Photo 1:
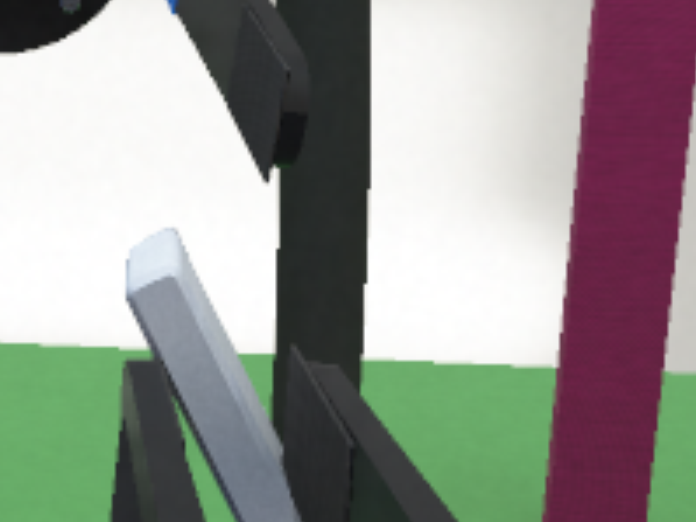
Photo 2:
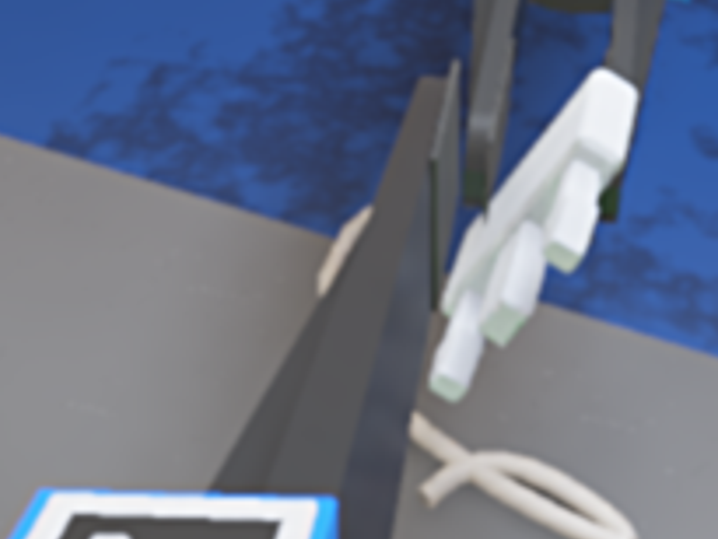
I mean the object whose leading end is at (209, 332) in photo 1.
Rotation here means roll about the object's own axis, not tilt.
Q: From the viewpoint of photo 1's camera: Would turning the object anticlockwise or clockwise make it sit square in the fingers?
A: clockwise

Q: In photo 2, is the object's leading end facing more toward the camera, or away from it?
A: toward

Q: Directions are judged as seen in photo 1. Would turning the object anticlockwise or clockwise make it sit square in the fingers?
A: clockwise

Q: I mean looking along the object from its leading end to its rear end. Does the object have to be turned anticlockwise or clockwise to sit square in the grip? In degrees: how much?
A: 27.7° anticlockwise

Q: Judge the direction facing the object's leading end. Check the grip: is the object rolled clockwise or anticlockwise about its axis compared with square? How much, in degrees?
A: 27.7° clockwise
